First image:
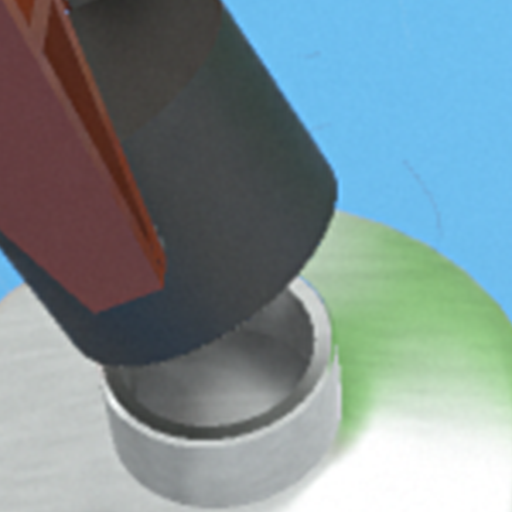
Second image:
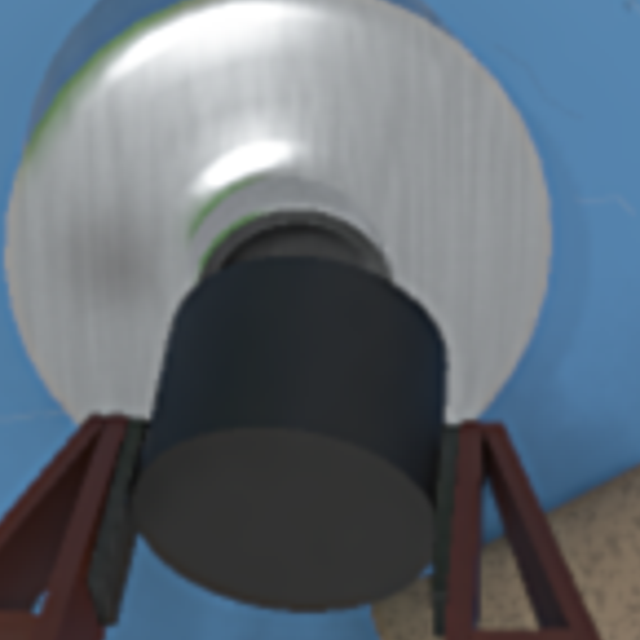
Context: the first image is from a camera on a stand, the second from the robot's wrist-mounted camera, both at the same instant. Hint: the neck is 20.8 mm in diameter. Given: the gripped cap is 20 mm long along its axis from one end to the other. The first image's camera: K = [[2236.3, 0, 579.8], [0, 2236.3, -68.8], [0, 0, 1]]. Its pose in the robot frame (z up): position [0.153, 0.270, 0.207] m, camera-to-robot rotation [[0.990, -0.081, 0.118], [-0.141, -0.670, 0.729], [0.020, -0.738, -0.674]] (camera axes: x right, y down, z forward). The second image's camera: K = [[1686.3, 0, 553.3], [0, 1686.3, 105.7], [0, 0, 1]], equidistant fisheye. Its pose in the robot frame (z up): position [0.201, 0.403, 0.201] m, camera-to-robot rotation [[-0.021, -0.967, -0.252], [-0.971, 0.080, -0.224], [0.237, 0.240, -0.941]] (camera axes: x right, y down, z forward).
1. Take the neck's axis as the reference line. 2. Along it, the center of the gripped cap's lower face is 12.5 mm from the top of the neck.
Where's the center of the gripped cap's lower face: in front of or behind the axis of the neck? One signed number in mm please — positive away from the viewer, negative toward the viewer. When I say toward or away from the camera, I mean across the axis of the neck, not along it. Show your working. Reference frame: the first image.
The first image: leading end at [204, 253], neck at [217, 345]
The second image: leading end at [308, 354], neck at [295, 306]
Let g be the gap along the axis, d the offset away from the first image's camera, and s the offset to the right in the first image
s ≈ 0.0 mm
In the first image it looks 7.7 mm out along the axis: 0.61 g + 0.79 d = 7.7
In the second image it looks 0.0 mm across the axis (right is positive): -1.0 d + 0.08 s = 0.0
Solving: g = 12.6 mm, d = 0.0 mm
So: 0.0
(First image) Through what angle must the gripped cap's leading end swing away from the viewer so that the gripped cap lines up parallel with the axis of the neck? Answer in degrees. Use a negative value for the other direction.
16
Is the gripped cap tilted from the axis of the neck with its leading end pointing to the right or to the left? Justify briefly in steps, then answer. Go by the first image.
Leading end at [204, 253]
10 mm back along its center line: [142, 168]
If it were straight, that would be at [192, 174]
The difference has a component of 48.5 px to the left
At about 12.51 px/mm, that's 48.5 / 12.51 = 3.9 mm
Its tail end leans asin(3.9 / 10) = 23° that way, so its leading end points to the right
So: right
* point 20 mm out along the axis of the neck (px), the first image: [195, 194]
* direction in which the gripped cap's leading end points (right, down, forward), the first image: [0.42, 0.77, 0.48]
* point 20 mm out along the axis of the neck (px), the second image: [316, 387]
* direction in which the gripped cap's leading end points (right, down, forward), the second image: [0.00, -0.63, 0.78]
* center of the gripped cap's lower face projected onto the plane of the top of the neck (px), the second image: [295, 306]
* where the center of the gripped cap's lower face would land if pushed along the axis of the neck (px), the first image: [217, 345]
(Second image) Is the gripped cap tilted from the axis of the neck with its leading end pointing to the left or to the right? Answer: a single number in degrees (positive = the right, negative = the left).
17
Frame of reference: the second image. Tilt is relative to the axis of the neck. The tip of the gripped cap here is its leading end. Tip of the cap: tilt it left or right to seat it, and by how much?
Left by 17°
